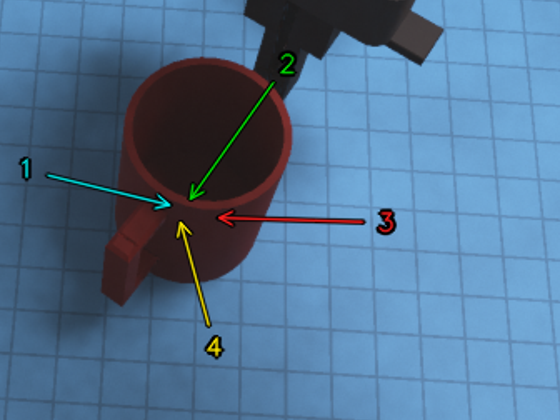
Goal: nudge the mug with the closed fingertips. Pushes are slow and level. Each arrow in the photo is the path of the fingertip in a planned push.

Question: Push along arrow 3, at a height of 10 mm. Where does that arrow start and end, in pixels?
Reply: From [362, 221] to [219, 217]

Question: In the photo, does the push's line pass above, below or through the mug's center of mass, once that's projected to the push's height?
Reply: Through it

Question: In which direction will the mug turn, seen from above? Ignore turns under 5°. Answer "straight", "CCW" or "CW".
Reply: straight
